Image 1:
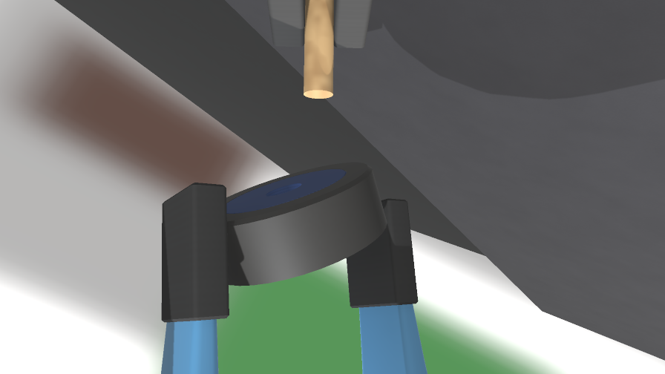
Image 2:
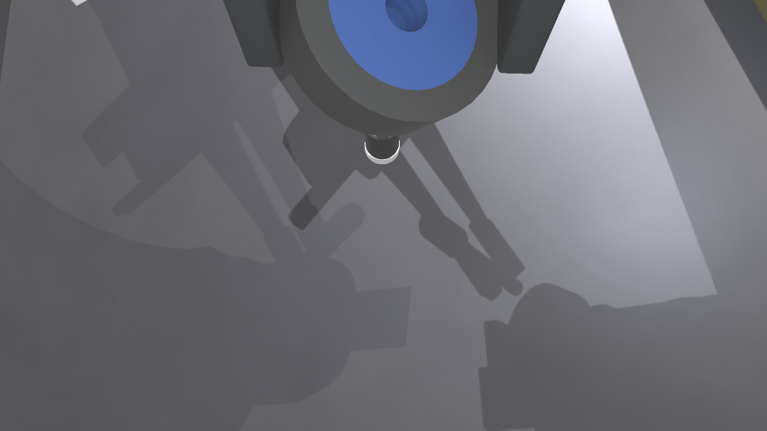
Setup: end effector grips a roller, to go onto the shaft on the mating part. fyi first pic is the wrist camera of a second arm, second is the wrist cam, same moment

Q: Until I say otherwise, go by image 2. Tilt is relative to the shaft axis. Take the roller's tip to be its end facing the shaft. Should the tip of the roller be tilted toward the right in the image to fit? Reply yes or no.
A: yes
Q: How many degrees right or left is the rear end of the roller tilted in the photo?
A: 23.9° right.
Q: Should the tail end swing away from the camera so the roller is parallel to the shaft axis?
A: yes
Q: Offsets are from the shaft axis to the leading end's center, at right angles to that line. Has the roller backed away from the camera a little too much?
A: No
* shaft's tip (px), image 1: [318, 94]
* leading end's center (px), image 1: [283, 189]
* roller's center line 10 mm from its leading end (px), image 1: [297, 232]
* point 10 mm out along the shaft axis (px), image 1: [317, 143]
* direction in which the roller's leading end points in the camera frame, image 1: [-0.28, -0.94, -0.19]
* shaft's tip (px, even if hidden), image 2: [381, 23]
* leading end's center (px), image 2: [377, 35]
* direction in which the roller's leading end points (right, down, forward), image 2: [-0.41, 0.08, 0.91]
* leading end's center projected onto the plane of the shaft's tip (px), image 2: [378, 75]
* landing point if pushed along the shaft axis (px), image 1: [285, 107]
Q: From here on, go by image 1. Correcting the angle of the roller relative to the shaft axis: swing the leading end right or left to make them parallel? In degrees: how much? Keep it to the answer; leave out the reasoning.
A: right, 17.8°
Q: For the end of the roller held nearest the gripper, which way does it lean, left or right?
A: right
